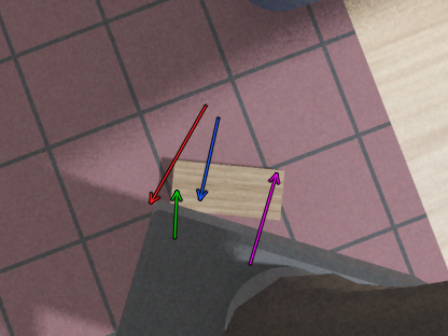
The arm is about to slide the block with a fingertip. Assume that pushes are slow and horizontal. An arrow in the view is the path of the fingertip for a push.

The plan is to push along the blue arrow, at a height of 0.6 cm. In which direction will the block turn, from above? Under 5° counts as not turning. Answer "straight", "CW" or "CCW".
CCW

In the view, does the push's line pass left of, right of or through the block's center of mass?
Left of it

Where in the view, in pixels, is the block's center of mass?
(226, 189)
